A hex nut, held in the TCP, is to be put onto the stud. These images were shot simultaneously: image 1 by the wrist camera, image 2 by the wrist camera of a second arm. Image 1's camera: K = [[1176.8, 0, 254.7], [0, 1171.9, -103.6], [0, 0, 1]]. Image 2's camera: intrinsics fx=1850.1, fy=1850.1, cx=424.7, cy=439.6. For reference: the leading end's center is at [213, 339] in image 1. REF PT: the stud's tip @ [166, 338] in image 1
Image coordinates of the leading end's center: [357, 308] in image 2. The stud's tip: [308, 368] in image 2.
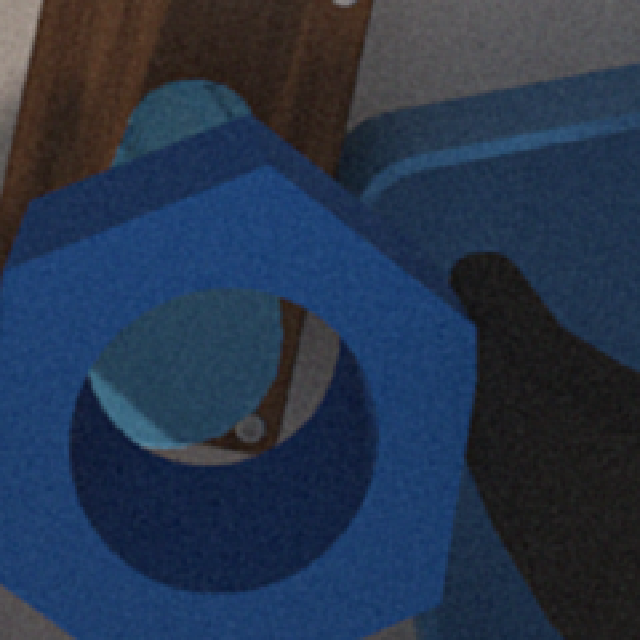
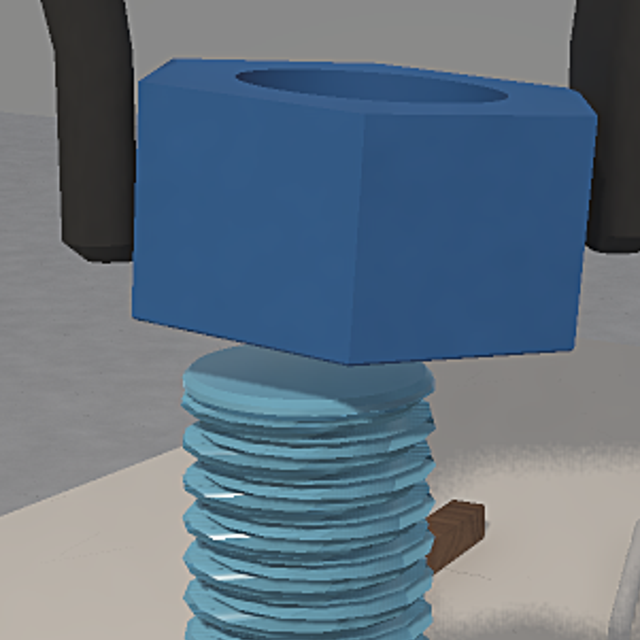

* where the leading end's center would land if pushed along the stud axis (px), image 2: [357, 362]
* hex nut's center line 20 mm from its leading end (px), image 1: [225, 439]
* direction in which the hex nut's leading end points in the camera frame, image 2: [-0.08, 0.96, 0.28]
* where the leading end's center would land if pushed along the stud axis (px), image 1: [213, 319]
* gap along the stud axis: 5.1 mm
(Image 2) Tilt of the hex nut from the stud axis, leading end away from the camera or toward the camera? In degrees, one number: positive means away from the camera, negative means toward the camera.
0
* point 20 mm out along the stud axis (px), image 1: [154, 431]
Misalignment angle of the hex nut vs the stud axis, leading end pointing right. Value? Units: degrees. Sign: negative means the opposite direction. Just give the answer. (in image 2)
-3
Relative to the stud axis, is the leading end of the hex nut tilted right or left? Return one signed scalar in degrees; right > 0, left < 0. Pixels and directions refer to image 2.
-3
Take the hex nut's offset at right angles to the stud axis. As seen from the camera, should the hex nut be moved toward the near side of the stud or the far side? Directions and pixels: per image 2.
near
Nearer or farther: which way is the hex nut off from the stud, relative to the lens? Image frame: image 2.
Farther
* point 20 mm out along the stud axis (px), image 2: [308, 150]
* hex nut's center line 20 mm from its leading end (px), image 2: [371, 89]
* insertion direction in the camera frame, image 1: [-0.02, -0.01, 1.00]
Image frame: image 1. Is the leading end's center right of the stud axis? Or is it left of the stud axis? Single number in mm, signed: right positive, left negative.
+4.6
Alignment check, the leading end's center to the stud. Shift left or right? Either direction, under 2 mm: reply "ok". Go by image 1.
left
